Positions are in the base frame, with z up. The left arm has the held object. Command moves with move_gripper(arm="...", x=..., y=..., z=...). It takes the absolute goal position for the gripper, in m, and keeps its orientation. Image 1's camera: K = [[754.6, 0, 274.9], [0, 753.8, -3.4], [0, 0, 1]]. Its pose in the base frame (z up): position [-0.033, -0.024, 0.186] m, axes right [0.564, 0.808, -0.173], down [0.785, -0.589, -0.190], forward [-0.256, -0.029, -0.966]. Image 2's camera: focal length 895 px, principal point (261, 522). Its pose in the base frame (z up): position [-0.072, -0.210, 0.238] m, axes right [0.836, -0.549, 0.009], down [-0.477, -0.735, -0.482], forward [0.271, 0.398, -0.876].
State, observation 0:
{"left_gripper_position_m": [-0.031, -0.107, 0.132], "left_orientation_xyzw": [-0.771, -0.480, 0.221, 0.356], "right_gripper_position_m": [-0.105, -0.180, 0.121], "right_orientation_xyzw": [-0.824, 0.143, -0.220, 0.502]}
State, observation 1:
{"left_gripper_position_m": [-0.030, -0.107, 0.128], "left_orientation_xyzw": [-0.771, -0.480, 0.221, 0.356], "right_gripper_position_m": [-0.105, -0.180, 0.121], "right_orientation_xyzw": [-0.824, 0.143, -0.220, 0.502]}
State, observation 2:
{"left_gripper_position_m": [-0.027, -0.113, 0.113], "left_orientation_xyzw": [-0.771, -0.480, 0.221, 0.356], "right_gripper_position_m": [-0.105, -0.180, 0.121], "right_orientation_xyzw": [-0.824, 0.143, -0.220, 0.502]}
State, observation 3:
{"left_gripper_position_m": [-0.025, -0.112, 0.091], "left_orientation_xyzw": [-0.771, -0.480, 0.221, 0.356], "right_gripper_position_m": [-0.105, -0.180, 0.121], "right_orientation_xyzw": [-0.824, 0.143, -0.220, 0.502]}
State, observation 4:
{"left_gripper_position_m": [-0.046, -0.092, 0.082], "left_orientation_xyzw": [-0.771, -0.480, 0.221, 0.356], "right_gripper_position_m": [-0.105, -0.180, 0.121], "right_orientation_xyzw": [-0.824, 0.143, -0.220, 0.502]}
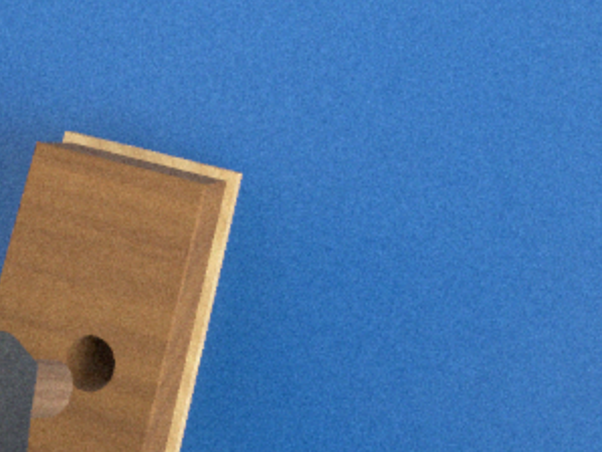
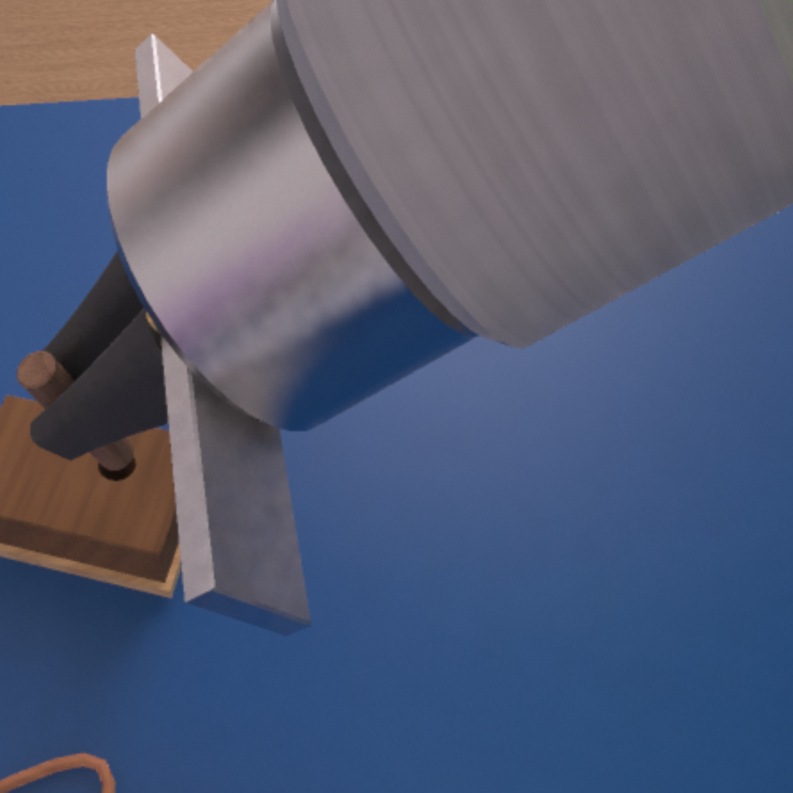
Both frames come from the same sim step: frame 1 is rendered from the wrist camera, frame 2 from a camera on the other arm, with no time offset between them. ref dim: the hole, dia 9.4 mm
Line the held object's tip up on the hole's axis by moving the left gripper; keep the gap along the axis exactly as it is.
move_gripper(arm="left", x=-0.046, y=-0.089, z=0.082)
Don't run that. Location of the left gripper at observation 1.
[-0.030, -0.107, 0.128]
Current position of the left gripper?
[-0.046, -0.092, 0.082]
